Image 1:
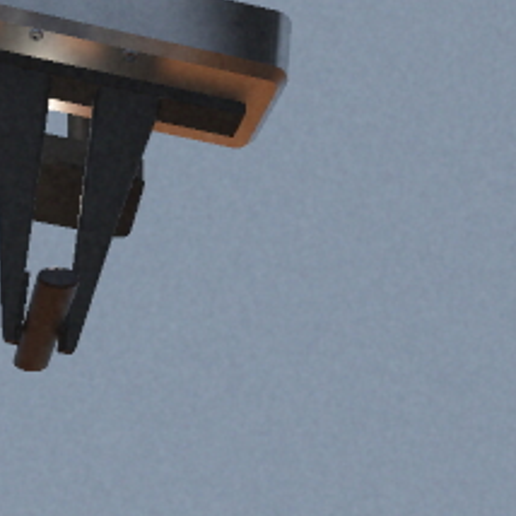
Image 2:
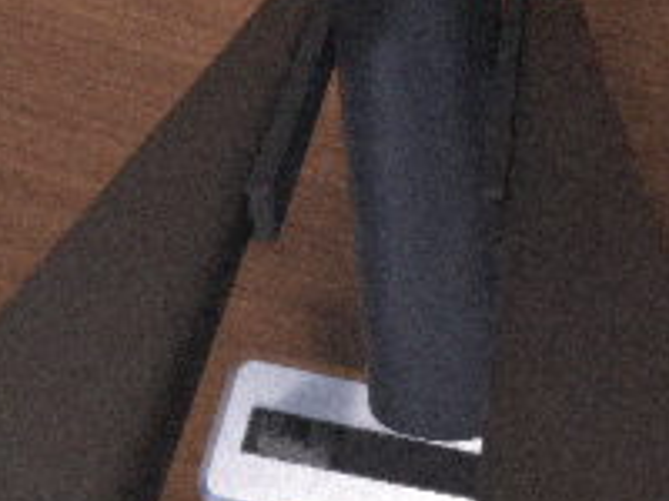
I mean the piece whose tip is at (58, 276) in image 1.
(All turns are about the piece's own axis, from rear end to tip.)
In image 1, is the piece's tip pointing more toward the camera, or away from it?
toward
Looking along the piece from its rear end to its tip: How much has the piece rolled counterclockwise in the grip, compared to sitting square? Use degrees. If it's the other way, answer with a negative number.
-7
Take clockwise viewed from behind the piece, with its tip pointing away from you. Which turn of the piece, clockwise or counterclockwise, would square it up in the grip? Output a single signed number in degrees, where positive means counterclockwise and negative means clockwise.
7
